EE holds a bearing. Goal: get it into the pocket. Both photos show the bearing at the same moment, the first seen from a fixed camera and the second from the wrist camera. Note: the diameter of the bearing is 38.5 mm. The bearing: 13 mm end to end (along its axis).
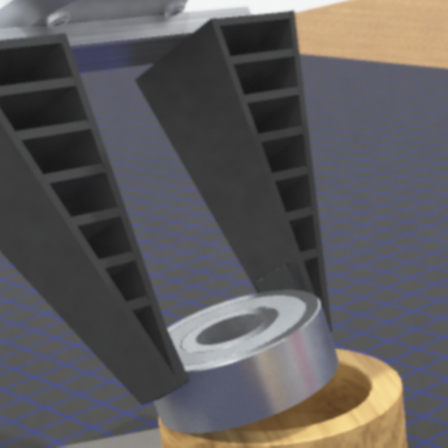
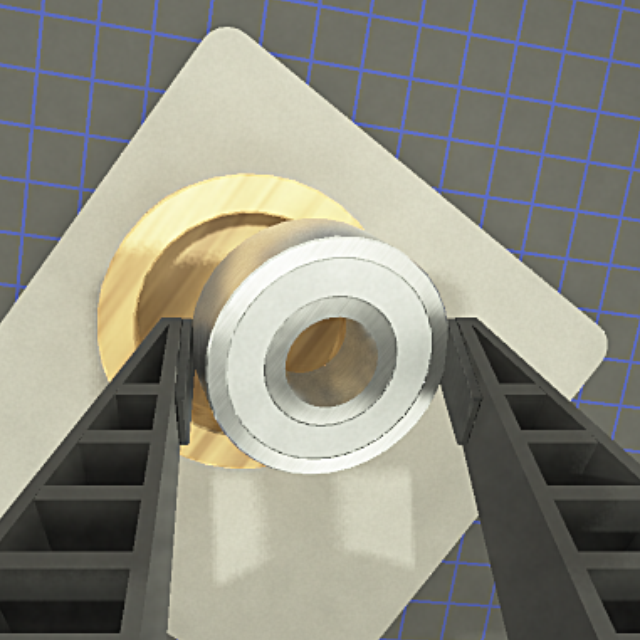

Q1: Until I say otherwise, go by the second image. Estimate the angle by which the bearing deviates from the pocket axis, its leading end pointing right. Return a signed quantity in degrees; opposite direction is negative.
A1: -7
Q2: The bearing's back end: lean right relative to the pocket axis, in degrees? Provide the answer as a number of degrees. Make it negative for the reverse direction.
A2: 7
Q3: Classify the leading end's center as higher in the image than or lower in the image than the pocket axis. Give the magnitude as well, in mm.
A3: lower, 0.2 mm
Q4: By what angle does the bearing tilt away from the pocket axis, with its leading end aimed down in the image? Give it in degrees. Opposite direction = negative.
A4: -9
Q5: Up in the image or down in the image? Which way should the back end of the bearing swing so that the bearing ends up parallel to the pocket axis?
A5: up
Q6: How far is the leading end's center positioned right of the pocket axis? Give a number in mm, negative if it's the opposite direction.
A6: 8.7
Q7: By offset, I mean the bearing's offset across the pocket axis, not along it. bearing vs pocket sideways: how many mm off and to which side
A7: 8.7 mm, right
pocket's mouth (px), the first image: (279, 392)
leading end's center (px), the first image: (249, 387)
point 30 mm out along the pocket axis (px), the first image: (264, 255)
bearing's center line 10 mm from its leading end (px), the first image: (234, 343)
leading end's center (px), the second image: (304, 332)
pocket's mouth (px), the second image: (249, 327)
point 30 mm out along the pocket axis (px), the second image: (277, 371)
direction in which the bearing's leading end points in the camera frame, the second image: [-0.23, -0.34, 0.91]
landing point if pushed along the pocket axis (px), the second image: (299, 327)
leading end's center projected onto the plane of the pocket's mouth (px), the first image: (251, 407)
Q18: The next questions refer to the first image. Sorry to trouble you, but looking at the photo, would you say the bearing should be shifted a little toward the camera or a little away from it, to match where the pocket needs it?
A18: away
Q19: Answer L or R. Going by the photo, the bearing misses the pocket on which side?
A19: L
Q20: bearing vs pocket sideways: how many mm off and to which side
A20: 6.1 mm, left
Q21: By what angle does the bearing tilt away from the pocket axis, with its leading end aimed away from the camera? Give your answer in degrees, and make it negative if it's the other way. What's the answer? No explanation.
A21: -1
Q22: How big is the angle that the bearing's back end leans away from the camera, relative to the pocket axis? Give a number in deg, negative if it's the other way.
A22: 1
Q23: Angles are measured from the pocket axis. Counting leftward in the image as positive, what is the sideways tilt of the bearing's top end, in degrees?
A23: 12°
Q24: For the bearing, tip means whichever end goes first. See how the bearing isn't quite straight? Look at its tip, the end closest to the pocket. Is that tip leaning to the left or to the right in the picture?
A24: Right
